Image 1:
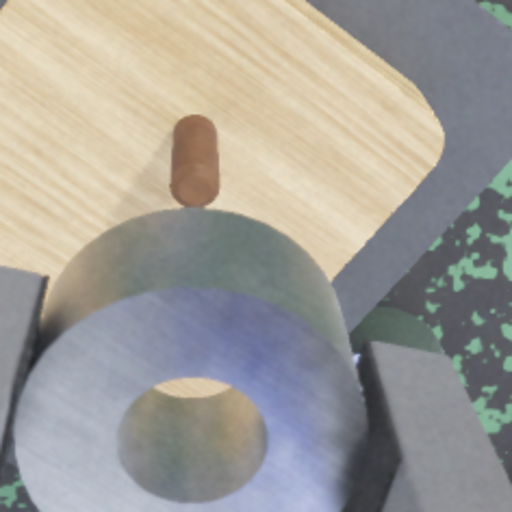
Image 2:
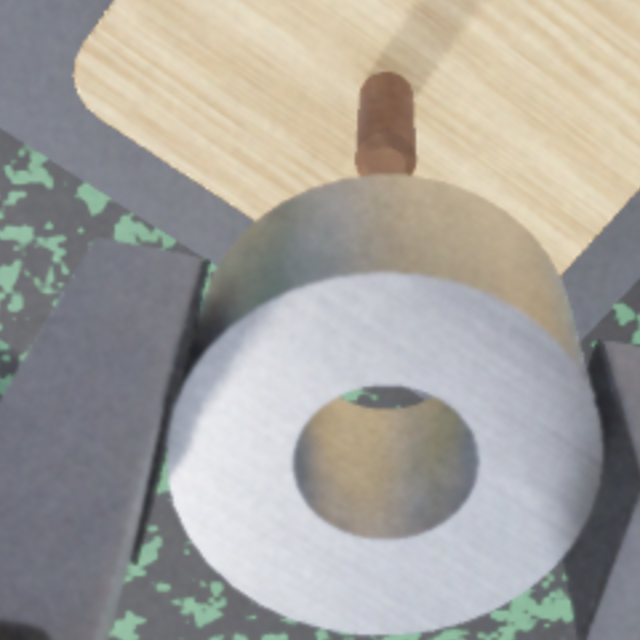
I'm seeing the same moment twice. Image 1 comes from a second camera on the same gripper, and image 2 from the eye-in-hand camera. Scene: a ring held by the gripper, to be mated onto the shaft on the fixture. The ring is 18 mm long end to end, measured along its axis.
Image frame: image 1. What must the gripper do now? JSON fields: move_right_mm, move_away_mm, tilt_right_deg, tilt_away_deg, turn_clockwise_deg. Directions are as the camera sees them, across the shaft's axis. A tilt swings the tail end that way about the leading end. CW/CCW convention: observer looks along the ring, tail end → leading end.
{"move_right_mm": 0.2, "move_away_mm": -0.8, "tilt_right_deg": 0, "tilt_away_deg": 0, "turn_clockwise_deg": 0}
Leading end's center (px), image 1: (192, 342)
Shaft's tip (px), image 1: (194, 189)
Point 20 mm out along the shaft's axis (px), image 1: (194, 250)
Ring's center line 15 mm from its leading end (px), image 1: (192, 423)
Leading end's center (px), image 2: (386, 341)
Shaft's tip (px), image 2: (385, 165)
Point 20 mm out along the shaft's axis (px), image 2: (385, 241)
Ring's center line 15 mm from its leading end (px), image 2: (386, 441)
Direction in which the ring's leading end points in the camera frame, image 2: [-0.03, -0.33, 0.94]
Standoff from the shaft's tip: 4.1 cm
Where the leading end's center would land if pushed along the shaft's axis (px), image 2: (387, 159)
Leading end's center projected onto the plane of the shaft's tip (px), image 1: (193, 194)
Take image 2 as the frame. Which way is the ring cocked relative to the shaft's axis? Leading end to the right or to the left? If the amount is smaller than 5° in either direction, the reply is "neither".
neither
